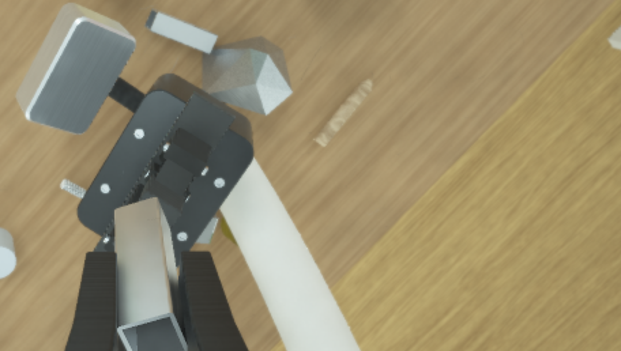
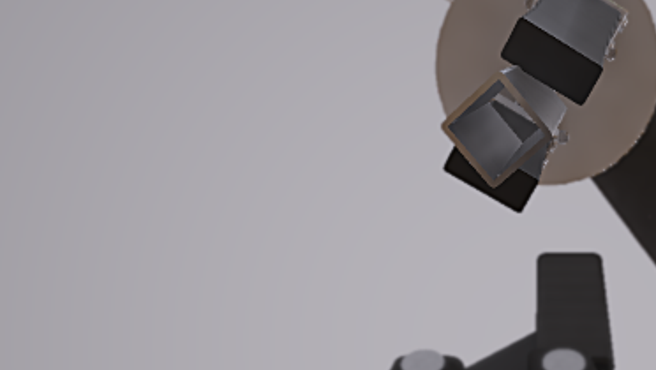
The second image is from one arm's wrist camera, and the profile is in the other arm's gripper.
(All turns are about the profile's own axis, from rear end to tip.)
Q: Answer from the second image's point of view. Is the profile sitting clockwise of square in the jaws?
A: Yes

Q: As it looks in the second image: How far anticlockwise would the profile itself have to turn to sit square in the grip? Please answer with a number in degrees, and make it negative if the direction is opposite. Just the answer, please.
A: 20

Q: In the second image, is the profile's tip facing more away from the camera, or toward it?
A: Toward

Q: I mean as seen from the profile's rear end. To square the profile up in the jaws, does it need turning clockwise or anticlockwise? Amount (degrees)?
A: 20 deg clockwise
